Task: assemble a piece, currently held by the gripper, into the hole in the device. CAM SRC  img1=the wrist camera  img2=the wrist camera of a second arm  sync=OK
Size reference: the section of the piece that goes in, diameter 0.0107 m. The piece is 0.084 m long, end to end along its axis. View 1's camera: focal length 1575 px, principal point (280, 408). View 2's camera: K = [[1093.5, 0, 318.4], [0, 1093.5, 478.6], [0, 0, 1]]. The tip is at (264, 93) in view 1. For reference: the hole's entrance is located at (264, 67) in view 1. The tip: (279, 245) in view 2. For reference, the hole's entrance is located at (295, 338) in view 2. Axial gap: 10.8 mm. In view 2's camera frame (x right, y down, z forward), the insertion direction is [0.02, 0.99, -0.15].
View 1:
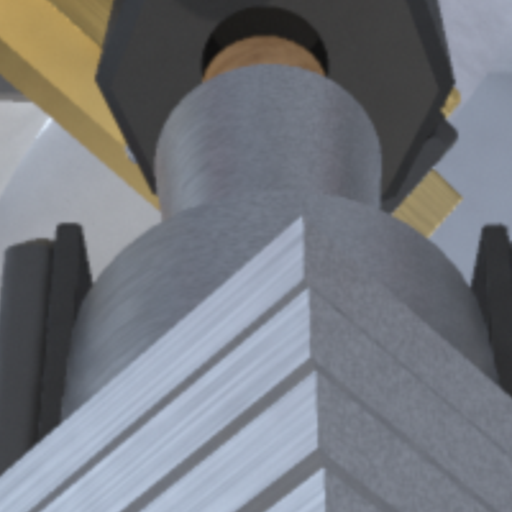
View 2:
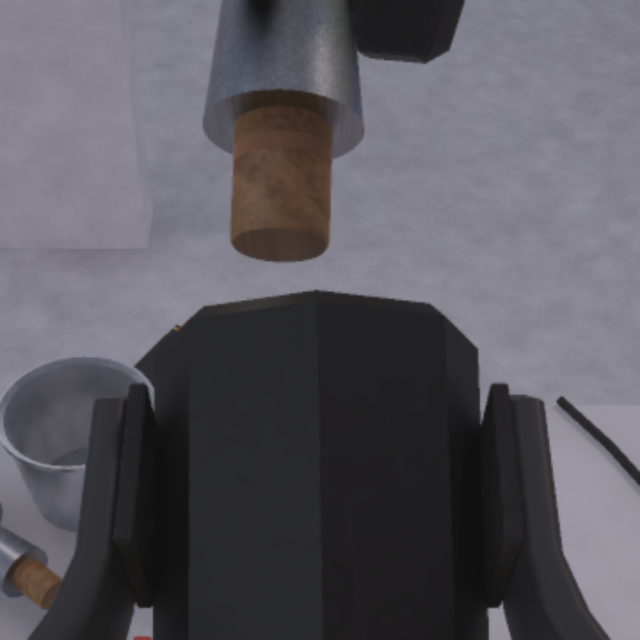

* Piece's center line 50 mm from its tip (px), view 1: (284, 469)
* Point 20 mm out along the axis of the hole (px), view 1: (262, 168)
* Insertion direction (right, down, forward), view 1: [0.00, -0.58, 0.81]
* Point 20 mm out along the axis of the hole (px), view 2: (293, 157)
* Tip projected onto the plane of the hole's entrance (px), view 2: (280, 343)
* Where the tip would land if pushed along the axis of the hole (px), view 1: (265, 42)

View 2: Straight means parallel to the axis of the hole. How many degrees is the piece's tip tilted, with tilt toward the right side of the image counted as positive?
-3°

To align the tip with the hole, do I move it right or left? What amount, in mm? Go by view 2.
Right, 1.6 mm

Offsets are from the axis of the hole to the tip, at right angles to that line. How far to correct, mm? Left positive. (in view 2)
-1.6 mm

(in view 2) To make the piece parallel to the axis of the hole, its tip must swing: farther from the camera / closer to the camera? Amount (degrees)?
0 degrees

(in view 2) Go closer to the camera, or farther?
Closer.

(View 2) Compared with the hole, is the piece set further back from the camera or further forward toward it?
Further back

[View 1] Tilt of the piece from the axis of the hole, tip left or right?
Left
